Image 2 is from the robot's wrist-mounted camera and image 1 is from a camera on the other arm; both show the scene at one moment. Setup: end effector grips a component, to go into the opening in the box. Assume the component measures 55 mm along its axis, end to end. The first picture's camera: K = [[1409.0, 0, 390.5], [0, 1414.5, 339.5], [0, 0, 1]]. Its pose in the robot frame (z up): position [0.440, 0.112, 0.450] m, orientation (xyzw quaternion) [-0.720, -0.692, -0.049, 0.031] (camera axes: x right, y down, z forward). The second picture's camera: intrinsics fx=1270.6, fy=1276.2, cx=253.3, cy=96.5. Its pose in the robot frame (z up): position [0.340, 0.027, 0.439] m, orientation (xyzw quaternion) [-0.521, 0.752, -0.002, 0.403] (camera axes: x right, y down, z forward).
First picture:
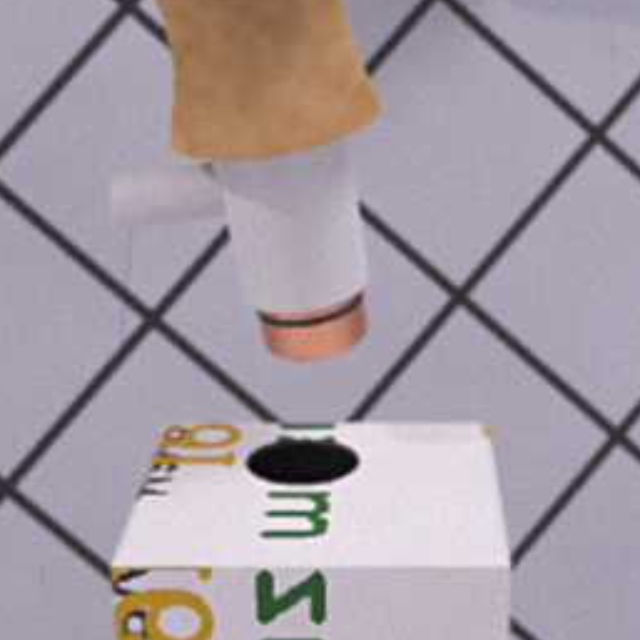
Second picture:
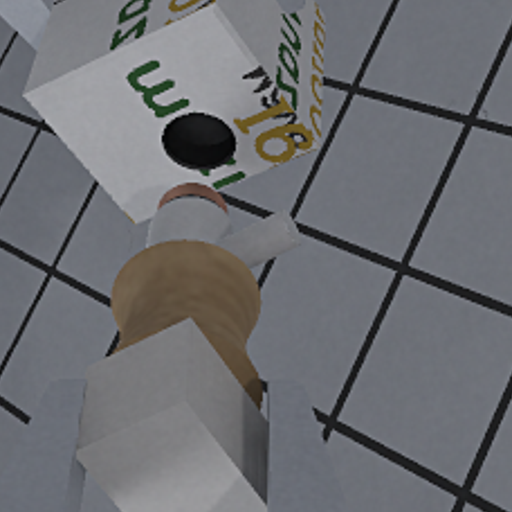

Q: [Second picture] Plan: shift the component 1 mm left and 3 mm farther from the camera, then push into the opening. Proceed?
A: No. That move goes the wrong way. Tilt the component's tail end 2.4° left and 10.6° farther from the camera, pivoting on its tip. Shift the component 1 mm left and 3 mm closer to the camera. Then push it straight in.
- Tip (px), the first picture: (317, 336)
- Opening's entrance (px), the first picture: (302, 461)
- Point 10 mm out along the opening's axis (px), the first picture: (300, 368)
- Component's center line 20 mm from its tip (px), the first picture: (280, 146)
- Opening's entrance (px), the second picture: (199, 142)
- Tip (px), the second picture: (192, 211)
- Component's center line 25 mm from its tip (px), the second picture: (185, 314)
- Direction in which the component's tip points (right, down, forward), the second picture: [0.00, -0.46, 0.89]
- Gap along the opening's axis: 12 mm
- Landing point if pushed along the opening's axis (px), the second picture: (200, 157)
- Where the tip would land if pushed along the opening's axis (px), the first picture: (319, 449)
